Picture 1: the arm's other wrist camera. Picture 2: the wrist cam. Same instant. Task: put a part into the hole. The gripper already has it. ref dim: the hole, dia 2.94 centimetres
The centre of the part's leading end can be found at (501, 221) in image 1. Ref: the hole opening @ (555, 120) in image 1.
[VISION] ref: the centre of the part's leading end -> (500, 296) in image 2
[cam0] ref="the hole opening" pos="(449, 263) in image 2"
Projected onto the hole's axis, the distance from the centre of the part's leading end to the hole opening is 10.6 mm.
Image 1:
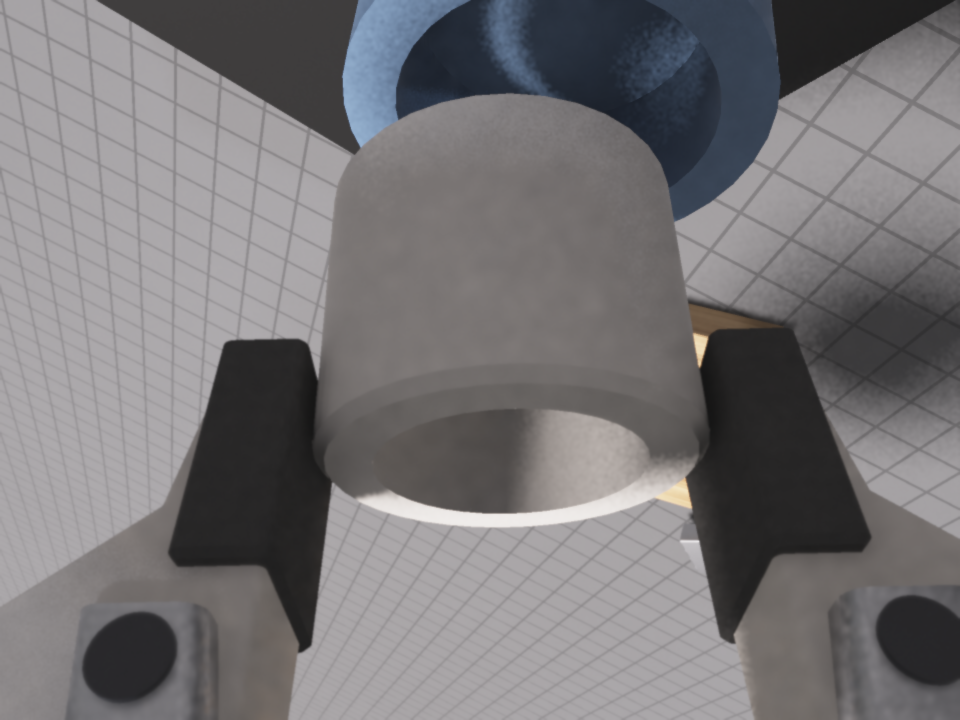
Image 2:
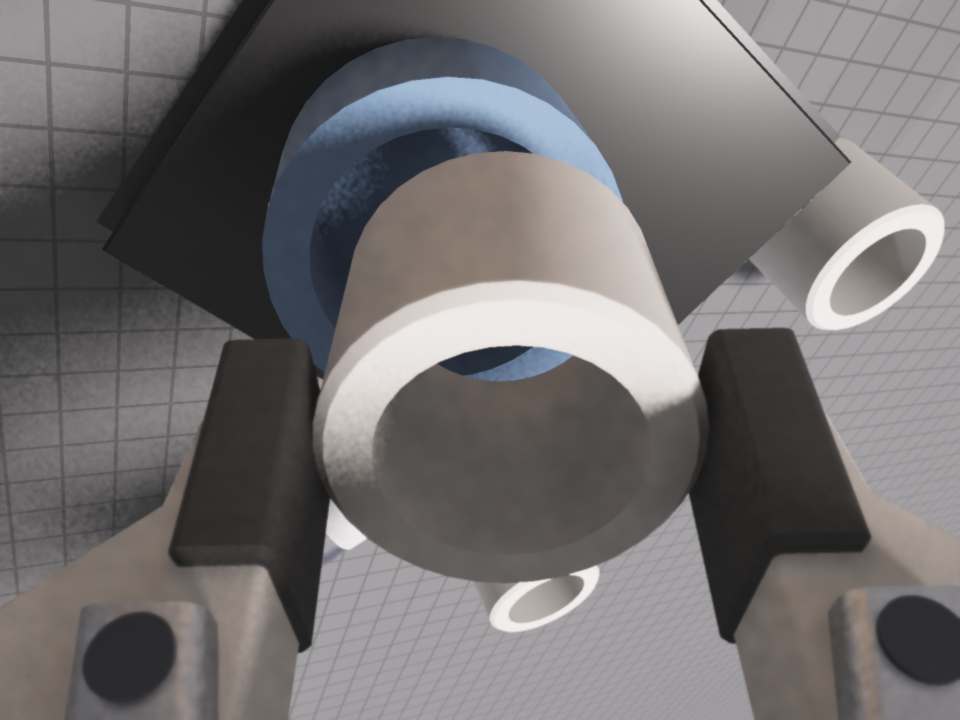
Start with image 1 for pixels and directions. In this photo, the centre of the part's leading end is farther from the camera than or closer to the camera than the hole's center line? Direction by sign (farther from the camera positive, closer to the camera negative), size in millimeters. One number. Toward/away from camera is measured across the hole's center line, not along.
+1.5
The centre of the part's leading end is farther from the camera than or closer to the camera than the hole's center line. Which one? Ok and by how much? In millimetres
farther, 1.5 mm
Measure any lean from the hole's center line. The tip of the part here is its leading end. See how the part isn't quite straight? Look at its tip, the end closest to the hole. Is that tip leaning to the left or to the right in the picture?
Left
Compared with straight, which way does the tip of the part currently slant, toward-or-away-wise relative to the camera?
Away from the camera
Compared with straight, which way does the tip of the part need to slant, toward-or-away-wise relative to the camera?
Toward the camera
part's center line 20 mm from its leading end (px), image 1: (509, 430)
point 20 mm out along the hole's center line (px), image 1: (544, 307)
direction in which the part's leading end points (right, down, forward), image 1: [-0.02, -0.87, 0.49]
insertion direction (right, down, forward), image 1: [0.08, -0.89, 0.46]
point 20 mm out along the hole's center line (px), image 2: (468, 366)
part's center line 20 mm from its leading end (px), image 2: (509, 432)
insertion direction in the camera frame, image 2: [-0.11, -0.54, 0.83]
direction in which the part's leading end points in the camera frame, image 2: [-0.01, -0.58, 0.82]
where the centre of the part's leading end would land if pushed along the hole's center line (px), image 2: (487, 248)
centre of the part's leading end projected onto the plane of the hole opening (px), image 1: (509, 129)
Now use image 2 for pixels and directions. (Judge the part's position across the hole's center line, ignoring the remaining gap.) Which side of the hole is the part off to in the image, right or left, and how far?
Right, 4.3 mm
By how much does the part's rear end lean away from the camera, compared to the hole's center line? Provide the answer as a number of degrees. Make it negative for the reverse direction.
+1.0
